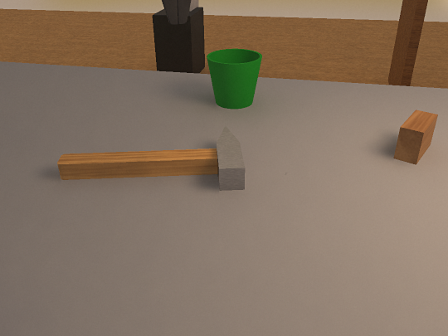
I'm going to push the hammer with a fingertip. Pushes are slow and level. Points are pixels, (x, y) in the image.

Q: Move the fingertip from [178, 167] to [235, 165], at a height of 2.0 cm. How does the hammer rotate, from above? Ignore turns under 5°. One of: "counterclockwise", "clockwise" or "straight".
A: counterclockwise
